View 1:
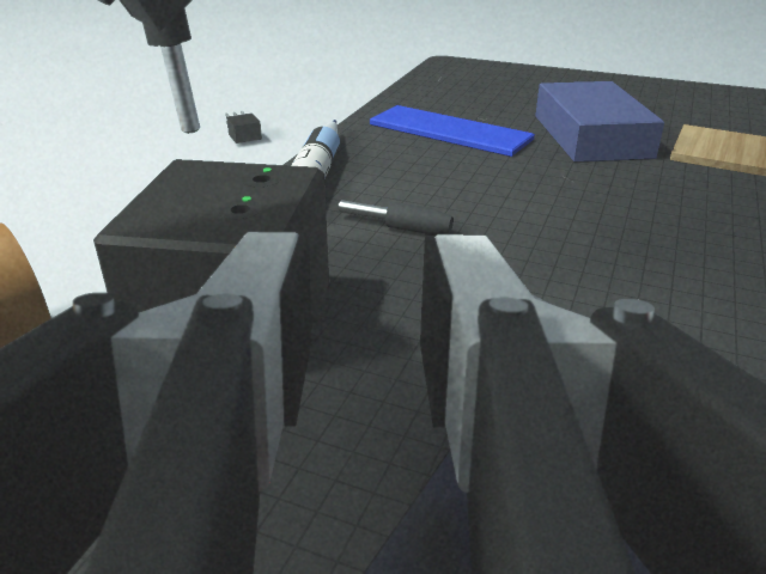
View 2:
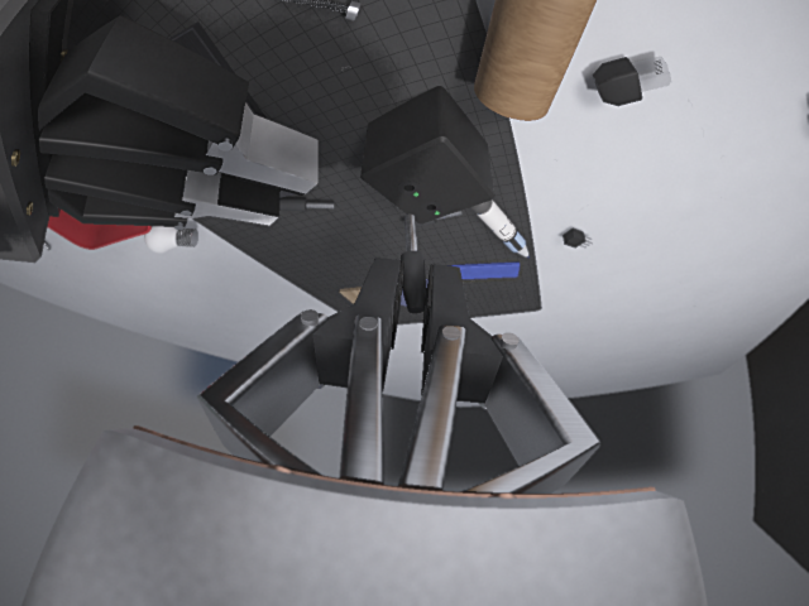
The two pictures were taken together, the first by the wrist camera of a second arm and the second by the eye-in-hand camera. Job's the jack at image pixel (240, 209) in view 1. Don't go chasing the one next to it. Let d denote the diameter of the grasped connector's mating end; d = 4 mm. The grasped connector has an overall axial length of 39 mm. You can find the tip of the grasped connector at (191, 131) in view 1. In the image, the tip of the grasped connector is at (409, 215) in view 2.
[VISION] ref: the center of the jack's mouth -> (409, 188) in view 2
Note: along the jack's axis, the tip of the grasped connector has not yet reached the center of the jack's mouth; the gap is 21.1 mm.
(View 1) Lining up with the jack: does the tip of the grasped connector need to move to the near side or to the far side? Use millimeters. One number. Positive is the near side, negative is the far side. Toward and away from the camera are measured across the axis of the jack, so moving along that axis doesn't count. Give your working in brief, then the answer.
View 1: tip at (191, 131), jack at (240, 209)
View 2: tip at (409, 215), jack at (409, 188)
Let g be the gap along the axis, d the offset away from view 1's camera, and s the offset to the right in view 1
s ≈ -8.0 mm
In view 1 it looks 17.0 mm out along the axis: 0.9 g + 0.44 d + 0.01 s = 17.0
In view 2 it looks 0.2 mm across the axis (right is positive): 0.86 d - 0.5 s = 0.2
Solving: g = 21.1 mm, d = -4.4 mm
Answer: -4.4
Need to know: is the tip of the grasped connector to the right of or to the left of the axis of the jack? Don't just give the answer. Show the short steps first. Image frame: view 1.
Tip at (191, 131), jack at (240, 209)
Gap along the axis ≈ 21.1 mm
Pushed straight in, it lands at (205, 221)
Its miss has a component of 35.8 px left
Scale that way ≈ 4.49 px/mm
Offset = 35.8 / 4.49 = 8.0 mm
Answer: left
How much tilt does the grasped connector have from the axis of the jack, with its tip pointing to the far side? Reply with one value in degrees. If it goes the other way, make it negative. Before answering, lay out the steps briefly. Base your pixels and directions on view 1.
If it were straight, the grasped connector would be seen about 71° from end-on
It's seen about 74° from end-on
Its tail end leans 74 - 71 = 3° to the far side, so its tip points to the near side
Answer: -3
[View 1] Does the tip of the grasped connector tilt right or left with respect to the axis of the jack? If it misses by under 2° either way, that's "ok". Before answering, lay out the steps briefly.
Tip at (191, 131)
10 mm back along its center line: (179, 82)
If it were straight, that would be at (183, 83)
The difference has a component of 3.9 px left
At about 5.17 px/mm, that's 3.9 / 5.17 = 0.8 mm
Its tail end leans asin(0.8 / 10) = 5° that way, so its tip points right
Answer: right
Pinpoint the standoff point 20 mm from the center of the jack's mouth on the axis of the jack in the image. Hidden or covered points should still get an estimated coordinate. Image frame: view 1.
(229, 125)
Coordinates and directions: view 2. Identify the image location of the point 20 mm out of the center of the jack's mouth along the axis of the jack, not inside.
(408, 226)
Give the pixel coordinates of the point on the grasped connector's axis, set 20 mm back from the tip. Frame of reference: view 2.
(412, 261)
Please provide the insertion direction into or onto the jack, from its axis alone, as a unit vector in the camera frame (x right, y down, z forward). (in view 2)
[0.03, -0.93, 0.36]
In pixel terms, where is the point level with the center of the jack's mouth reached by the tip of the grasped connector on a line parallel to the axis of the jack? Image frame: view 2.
(410, 174)
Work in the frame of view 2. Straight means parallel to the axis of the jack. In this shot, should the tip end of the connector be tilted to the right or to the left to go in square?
It should be tilted to the right.
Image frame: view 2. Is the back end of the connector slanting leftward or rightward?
It slants rightward.
